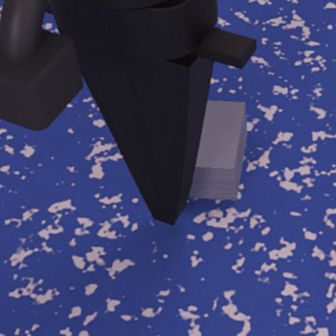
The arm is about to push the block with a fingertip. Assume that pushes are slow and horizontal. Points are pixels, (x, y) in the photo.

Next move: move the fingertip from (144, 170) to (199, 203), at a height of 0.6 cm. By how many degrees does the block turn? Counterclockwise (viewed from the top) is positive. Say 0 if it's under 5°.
37
